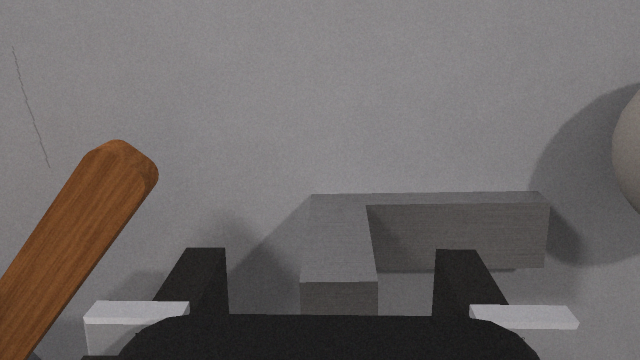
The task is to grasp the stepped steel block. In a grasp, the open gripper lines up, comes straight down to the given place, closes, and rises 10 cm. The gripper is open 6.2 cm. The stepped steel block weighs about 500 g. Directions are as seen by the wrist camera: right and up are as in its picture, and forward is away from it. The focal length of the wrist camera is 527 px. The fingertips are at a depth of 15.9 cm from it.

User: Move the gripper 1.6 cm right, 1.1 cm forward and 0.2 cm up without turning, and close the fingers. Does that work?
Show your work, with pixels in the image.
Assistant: Open fingertips: (281, 268) and (474, 270)
Their height above the table: 4.3 cm
Way in: clear.
The fingers overlap it by 3.0 cm from their tips.
Width at the pads: 2.0 cm
Once gripped, the pads press on it head-on.
Weight: about 500 g
Center of mass: (385, 251), 1.7 cm horizontally from the middle of where it's gripped
The pads can hold that.
Answer: Yes

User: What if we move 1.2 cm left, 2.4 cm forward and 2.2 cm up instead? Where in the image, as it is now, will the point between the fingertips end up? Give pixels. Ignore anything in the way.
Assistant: (294, 206)

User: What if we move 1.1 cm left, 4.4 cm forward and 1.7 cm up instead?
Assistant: (297, 216)
